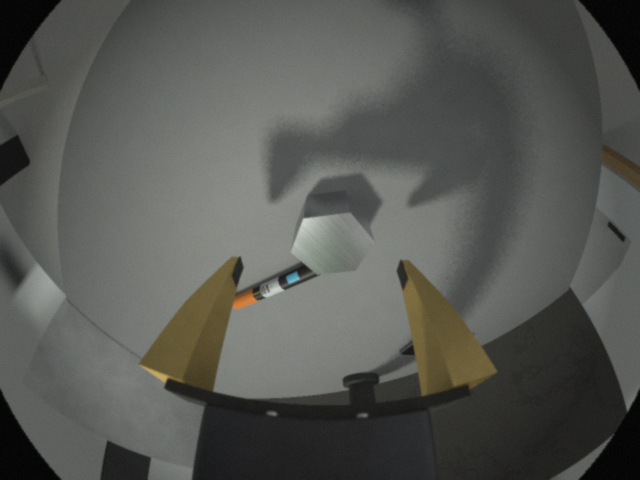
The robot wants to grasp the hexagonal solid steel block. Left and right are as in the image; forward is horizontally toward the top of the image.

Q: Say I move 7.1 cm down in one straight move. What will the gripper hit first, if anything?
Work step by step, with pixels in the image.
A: Path of the gripper's tip: (320, 264) to (321, 212)
Height above the table: 5.5 cm to -1.5 cm
After 5.6 cm, a finger hits the table at (383, 217).
Answer: The table
